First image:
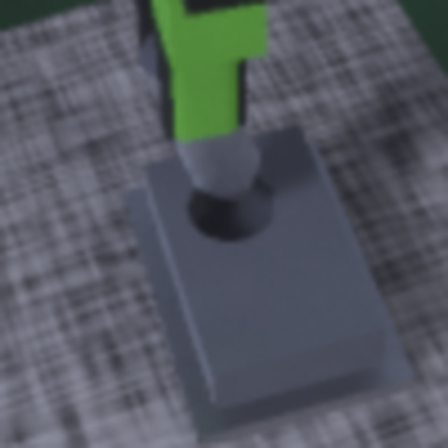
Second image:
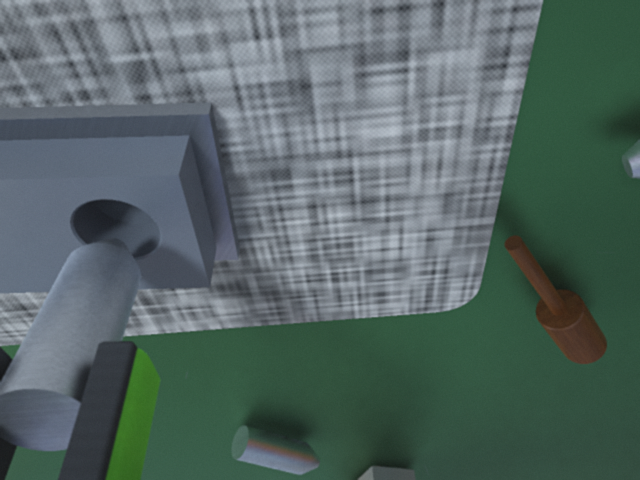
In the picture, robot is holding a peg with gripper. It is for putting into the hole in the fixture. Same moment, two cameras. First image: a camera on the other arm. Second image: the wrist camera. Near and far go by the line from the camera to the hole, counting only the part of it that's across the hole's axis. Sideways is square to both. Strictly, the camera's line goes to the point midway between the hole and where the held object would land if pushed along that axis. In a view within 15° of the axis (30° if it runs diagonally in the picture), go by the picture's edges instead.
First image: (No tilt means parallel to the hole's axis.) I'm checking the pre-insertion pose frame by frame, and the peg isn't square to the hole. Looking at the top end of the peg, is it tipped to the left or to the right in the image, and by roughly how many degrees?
To the left, about 12°
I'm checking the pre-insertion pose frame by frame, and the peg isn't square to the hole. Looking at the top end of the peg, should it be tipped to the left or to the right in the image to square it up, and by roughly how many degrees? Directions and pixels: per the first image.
To the right, about 12°
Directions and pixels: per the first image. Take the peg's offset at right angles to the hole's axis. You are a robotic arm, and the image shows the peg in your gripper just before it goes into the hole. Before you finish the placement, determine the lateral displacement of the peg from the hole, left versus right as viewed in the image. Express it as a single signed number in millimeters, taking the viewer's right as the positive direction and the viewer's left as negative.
+1.2 mm
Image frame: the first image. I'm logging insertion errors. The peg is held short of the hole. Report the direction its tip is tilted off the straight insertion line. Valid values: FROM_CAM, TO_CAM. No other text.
TO_CAM
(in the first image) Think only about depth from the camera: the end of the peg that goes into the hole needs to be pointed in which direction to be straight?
Away from the camera
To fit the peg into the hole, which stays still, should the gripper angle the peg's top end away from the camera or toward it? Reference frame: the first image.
Angle the top end 2 degrees toward the camera.
